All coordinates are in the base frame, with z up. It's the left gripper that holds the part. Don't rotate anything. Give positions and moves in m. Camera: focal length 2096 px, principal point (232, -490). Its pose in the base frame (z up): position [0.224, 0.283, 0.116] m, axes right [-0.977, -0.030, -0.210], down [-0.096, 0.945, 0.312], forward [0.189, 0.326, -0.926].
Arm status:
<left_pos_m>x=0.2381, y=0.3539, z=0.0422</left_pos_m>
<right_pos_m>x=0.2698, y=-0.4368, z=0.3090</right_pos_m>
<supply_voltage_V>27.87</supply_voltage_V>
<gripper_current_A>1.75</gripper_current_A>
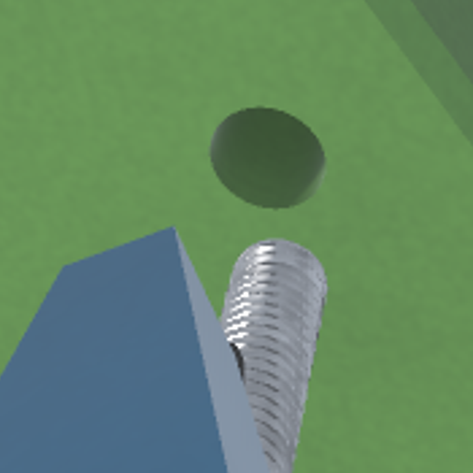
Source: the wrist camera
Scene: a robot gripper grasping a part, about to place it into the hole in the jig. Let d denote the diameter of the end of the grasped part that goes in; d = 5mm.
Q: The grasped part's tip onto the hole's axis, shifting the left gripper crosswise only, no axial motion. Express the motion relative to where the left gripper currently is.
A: x=0.0024, y=-0.0009, z=0.0000
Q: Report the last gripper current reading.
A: 1.75 A
